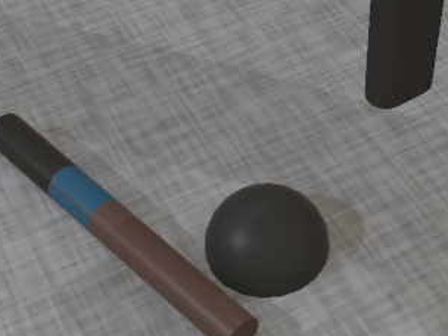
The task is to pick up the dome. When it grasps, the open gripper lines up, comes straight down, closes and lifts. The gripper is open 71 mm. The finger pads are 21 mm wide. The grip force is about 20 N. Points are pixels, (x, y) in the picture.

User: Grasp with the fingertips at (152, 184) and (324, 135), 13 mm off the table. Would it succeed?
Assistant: No.
